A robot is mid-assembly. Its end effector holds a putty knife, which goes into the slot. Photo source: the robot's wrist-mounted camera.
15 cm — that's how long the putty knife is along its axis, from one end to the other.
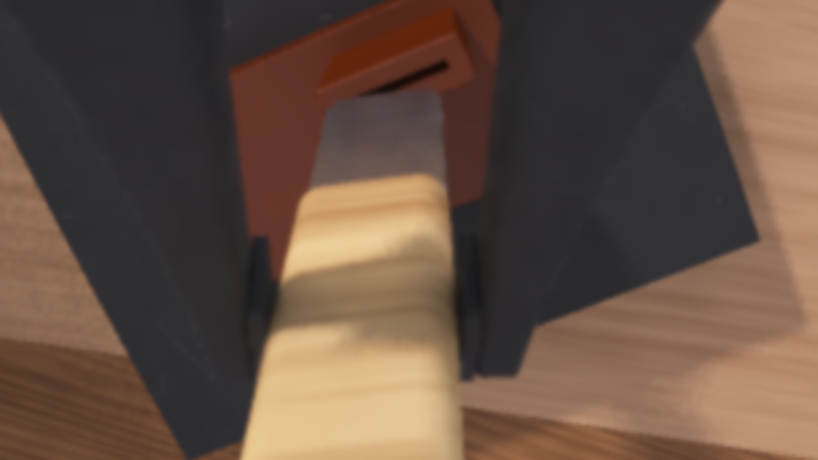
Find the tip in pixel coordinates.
(384, 94)
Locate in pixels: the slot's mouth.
(395, 85)
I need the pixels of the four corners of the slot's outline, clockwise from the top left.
(340, 102), (446, 58), (450, 69), (344, 113)
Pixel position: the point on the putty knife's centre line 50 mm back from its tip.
(376, 185)
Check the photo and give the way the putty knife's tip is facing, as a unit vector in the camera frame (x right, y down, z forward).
[0.00, -0.51, 0.86]
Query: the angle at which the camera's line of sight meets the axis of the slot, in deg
11 degrees
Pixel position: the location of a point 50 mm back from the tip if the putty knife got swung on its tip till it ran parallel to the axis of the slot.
(374, 157)
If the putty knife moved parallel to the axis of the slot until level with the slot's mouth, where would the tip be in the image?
(385, 91)
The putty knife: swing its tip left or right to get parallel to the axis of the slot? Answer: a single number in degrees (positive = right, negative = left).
0
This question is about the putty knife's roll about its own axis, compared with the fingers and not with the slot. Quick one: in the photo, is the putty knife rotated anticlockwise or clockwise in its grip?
It's rotated anticlockwise in its grip.
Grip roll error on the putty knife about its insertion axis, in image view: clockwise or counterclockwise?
counterclockwise
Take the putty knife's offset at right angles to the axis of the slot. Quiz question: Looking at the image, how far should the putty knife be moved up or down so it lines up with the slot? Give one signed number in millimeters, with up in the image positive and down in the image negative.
+1 mm
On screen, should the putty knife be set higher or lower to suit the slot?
higher
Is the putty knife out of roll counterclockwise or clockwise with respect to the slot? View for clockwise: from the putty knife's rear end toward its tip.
Clockwise
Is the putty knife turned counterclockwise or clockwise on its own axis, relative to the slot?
Clockwise
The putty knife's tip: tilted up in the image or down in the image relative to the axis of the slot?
Up
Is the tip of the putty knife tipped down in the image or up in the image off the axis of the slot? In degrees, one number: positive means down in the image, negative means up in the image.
-5
